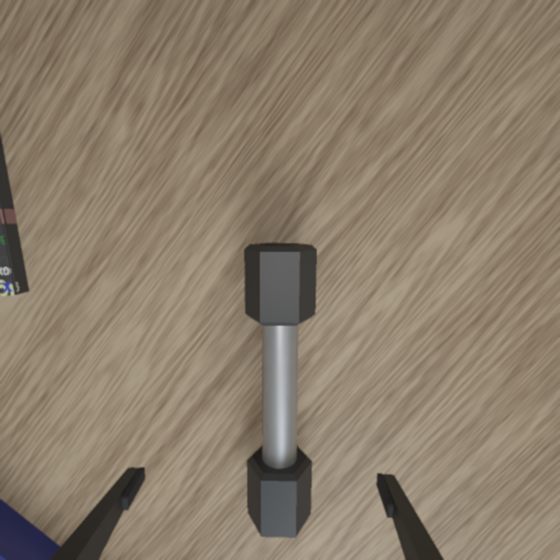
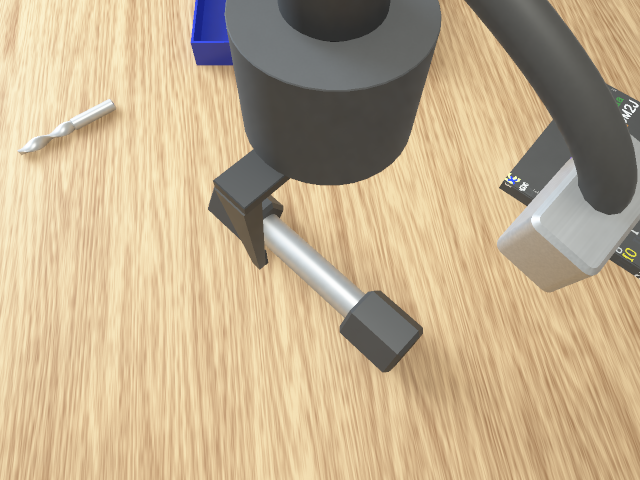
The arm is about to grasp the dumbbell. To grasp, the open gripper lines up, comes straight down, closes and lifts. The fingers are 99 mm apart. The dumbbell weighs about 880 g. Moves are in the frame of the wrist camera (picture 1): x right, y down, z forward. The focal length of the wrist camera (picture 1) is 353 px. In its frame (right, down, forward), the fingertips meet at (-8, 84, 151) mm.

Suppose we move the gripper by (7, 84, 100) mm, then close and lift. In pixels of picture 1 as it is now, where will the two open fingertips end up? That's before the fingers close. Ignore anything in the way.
(209, 513) and (347, 517)

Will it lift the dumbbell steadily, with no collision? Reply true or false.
false

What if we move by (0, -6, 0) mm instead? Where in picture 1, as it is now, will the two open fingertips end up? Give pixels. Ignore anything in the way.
(145, 458) and (376, 464)
